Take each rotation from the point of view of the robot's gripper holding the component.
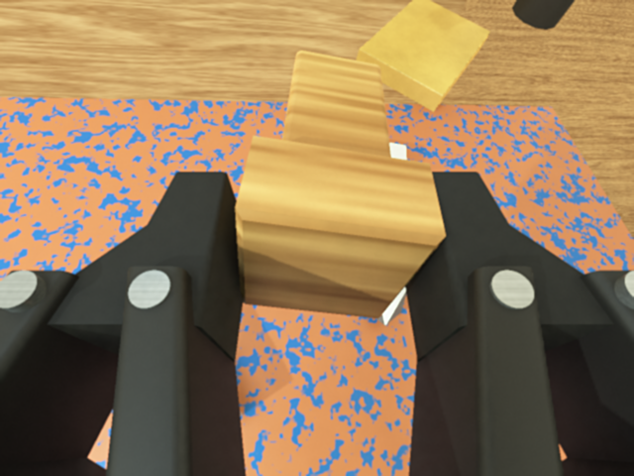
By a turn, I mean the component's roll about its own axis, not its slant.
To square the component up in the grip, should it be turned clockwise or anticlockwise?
anticlockwise
